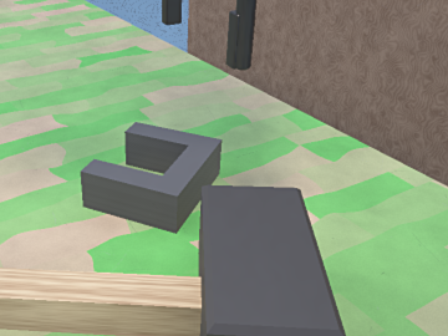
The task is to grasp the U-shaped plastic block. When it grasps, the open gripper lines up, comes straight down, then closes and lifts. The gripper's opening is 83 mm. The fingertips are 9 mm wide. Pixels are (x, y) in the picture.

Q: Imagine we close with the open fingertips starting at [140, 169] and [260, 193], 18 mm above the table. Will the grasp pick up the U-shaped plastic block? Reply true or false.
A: true
